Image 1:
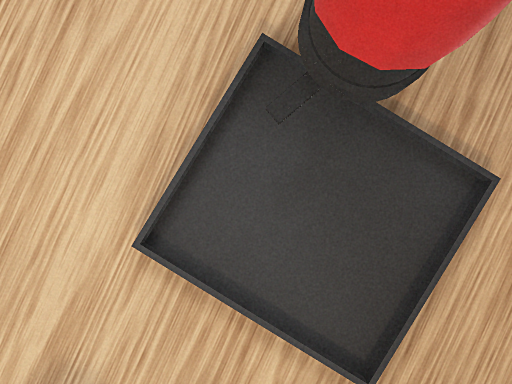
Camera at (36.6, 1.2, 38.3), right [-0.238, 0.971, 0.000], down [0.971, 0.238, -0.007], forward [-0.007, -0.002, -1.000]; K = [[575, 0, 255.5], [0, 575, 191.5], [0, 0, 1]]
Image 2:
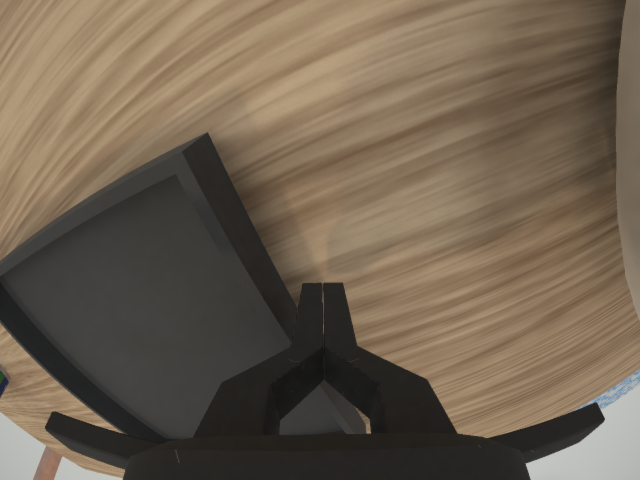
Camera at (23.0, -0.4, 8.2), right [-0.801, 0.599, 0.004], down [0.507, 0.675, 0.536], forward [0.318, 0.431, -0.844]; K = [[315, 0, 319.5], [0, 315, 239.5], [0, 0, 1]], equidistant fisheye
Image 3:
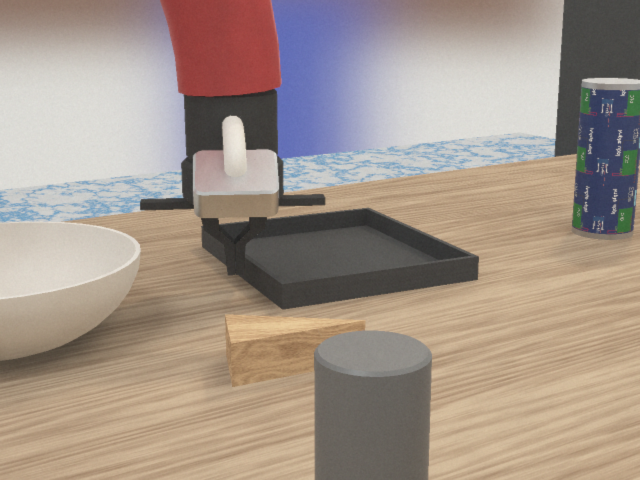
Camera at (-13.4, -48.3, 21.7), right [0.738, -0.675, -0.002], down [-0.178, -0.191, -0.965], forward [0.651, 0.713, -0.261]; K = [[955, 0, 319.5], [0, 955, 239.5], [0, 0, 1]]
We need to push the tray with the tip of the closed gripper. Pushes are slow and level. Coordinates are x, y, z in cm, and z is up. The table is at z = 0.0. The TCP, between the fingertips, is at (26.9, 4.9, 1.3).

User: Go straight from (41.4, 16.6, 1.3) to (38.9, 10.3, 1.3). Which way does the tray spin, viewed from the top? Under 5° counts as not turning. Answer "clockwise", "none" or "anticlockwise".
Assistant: none
